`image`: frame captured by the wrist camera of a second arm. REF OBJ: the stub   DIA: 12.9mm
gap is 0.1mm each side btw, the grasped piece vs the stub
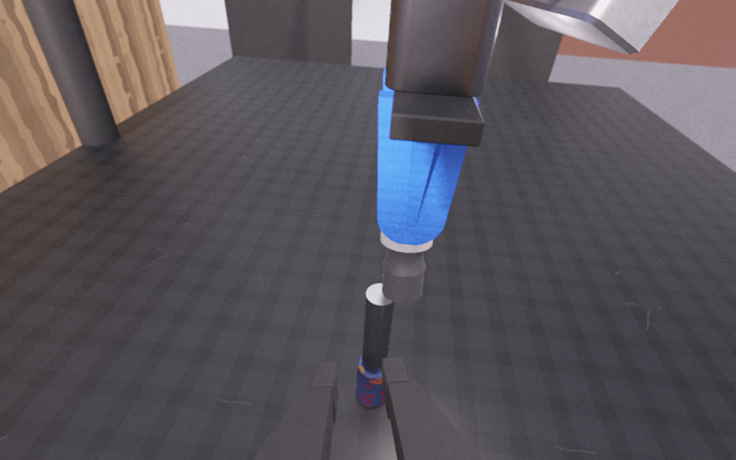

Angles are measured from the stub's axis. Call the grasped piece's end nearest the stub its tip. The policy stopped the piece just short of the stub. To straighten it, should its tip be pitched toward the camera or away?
Its tip should be pitched away from the camera.
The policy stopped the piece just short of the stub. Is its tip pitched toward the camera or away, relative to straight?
Its tip is pitched toward the camera.
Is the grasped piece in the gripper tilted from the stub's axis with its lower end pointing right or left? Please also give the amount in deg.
right, 2°
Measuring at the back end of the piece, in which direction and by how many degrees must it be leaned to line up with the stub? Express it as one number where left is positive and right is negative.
-2°
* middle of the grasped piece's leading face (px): (401, 291)
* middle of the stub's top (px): (380, 294)
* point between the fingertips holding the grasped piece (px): (407, 221)
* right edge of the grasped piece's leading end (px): (421, 294)
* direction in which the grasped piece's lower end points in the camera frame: [-0.04, 0.91, 0.42]
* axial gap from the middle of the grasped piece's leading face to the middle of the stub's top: 2 mm
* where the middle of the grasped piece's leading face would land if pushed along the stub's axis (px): (401, 295)
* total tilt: 12°
